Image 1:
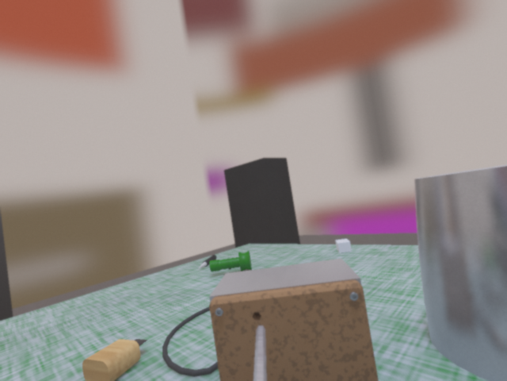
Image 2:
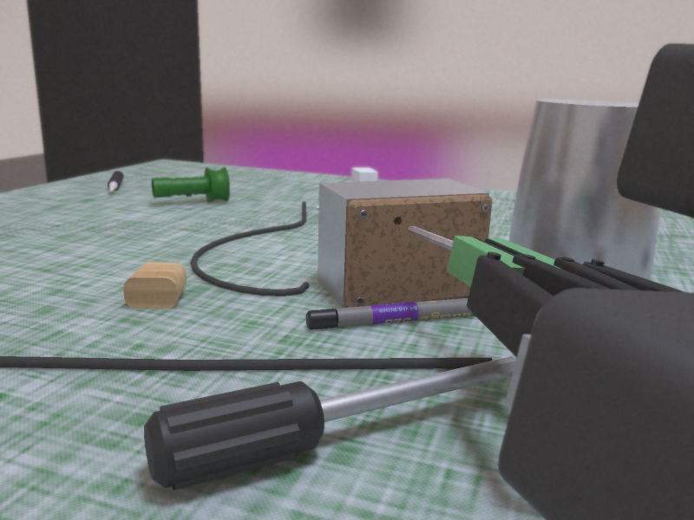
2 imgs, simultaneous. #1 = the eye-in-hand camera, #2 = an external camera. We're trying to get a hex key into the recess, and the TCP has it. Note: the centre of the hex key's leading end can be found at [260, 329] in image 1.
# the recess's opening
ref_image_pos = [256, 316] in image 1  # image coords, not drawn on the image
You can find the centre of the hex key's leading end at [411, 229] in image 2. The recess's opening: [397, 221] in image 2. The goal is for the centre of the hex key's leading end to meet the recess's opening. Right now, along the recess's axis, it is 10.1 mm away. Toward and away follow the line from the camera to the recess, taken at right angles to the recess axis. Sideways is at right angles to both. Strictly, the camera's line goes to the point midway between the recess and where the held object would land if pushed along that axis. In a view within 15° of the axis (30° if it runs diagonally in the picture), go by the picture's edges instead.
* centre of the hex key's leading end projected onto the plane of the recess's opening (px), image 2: [402, 224]
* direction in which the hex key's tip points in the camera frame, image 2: [-0.42, -0.24, 0.88]

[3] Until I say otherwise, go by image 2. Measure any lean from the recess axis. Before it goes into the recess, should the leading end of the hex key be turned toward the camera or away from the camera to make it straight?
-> away

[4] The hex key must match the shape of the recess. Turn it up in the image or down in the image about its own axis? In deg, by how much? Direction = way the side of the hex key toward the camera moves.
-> Can't tell exactly from this view: probably between 3° down and 31° down. A closer look or another angle would help.
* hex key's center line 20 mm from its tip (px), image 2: [433, 238]
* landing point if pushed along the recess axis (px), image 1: [262, 319]
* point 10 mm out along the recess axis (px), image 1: [254, 325]

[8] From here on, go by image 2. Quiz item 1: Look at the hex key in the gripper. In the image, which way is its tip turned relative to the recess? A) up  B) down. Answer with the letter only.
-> B

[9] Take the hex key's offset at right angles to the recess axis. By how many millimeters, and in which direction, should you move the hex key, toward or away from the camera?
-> 3.2 mm toward the camera
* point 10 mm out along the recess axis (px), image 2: [406, 225]
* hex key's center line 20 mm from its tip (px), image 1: [260, 351]
